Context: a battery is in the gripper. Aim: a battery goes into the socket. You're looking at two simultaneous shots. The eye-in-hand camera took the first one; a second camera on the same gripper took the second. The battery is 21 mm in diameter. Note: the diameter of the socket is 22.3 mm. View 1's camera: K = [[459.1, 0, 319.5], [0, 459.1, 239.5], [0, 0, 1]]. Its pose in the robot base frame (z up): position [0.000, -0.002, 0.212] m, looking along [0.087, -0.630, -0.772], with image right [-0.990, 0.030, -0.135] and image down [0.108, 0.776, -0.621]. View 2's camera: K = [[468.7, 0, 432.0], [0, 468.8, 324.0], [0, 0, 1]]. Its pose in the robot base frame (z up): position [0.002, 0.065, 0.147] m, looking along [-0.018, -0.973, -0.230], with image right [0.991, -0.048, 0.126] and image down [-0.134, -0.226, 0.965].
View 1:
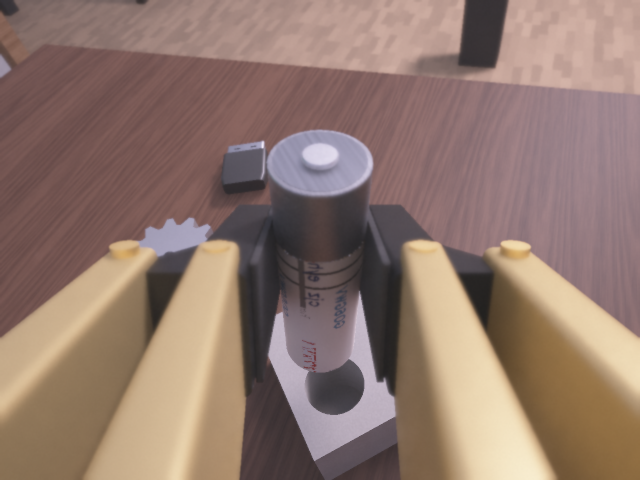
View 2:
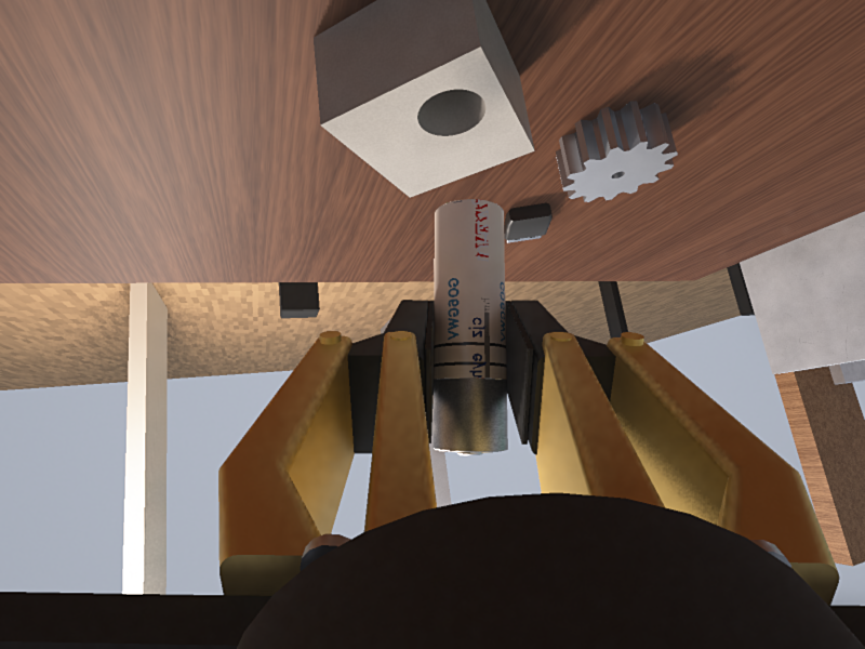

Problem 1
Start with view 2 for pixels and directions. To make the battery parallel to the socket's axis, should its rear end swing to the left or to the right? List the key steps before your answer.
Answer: Tip at (469, 213)
50 mm back along its center line: (469, 377)
If it were straight, that would be at (494, 375)
The difference has a component of 25.1 px to the left
At about 3.53 px/mm, that's 25.1 / 3.53 = 7.1 mm
Its rear end leans asin(7.1 / 50) = 8° that way, so its tip points to the right
So: right
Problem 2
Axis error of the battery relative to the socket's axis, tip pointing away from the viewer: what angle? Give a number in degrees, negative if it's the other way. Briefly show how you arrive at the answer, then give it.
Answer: If it were straight, the battery would be seen about 64° from end-on
It's seen about 67° from end-on
Its rear end leans 67 - 64 = 3° away from the viewer, so its tip points toward the viewer
So: -3
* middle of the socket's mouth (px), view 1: (334, 384)
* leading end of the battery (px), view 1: (320, 341)
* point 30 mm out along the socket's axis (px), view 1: (323, 348)
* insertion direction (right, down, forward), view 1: [0.14, 0.62, 0.77]
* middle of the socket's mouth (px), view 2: (451, 114)
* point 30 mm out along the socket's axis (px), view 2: (464, 198)
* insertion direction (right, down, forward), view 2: [-0.13, -0.96, 0.23]
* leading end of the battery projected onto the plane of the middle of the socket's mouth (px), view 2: (453, 113)
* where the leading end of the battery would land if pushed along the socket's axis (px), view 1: (332, 384)
